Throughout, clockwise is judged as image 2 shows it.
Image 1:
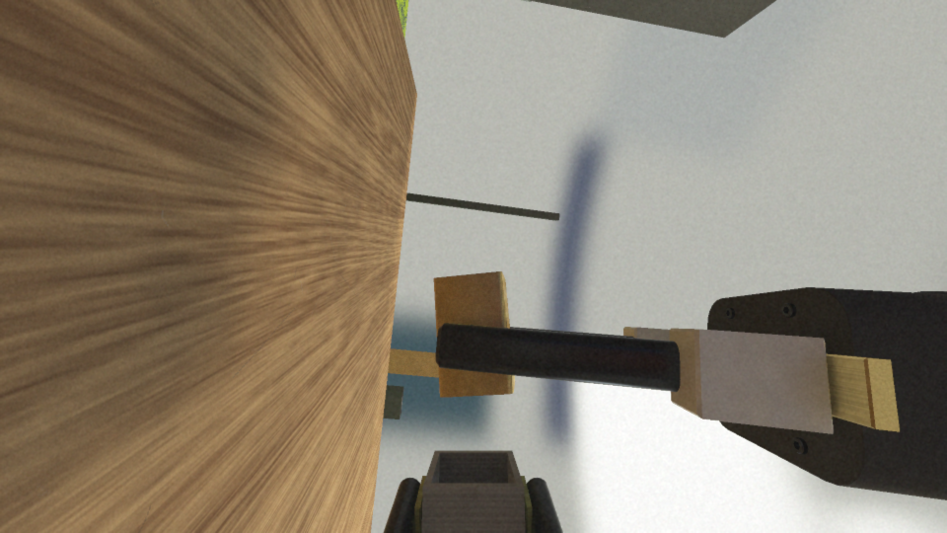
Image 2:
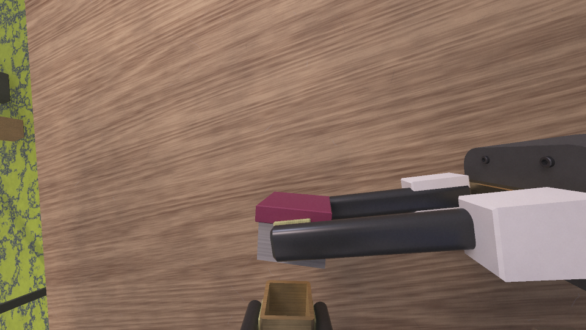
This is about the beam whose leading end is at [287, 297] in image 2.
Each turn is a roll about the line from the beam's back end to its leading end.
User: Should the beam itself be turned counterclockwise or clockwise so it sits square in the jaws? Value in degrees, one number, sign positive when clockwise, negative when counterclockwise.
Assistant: -0.1
